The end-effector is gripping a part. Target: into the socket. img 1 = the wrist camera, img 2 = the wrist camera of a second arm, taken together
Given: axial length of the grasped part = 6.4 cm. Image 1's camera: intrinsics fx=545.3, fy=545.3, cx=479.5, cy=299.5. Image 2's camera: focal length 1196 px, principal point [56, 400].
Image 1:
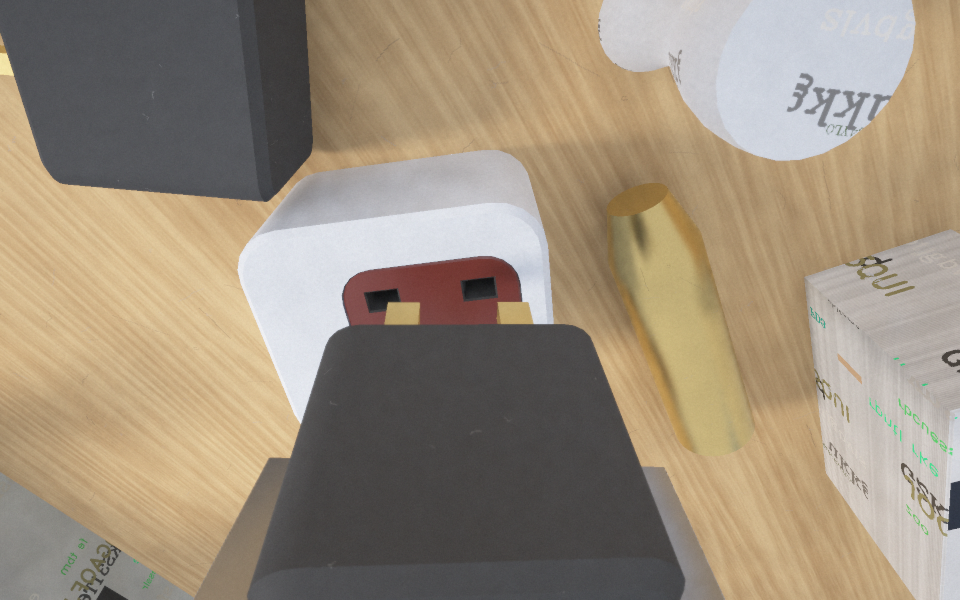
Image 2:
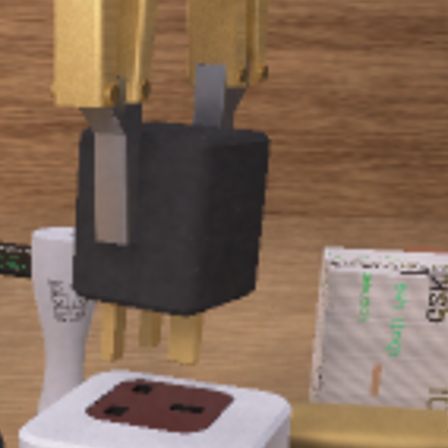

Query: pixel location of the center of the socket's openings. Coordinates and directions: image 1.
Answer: [438, 329]
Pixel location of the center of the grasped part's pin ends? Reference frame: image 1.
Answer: [458, 346]
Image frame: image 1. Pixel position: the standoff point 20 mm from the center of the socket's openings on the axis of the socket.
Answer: [433, 384]
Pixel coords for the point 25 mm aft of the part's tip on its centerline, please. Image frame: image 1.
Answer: [461, 432]
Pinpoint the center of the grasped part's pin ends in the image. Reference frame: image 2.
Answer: [159, 358]
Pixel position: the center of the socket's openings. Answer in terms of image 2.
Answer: [161, 404]
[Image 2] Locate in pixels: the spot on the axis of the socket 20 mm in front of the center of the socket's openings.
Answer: [164, 336]
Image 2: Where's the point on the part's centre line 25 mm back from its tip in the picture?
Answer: [166, 271]
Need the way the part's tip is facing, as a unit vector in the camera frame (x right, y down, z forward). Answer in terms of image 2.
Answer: [-0.05, 0.95, 0.29]
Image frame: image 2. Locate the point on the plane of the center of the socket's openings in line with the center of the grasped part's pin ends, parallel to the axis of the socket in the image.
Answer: [157, 397]
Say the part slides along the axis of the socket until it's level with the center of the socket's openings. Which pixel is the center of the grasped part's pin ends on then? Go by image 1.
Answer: [459, 316]
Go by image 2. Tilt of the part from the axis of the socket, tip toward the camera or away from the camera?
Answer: toward
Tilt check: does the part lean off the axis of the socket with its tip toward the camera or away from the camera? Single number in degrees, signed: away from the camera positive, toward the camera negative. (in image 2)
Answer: -2
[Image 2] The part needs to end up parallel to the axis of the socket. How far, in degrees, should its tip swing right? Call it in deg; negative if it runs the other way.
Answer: +1
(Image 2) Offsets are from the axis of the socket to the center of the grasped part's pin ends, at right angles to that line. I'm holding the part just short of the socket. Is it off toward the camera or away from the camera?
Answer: It's off away from the camera.
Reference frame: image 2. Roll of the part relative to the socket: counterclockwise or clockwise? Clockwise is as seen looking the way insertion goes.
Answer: clockwise
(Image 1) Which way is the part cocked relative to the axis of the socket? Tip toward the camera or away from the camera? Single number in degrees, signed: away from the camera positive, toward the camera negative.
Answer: 0
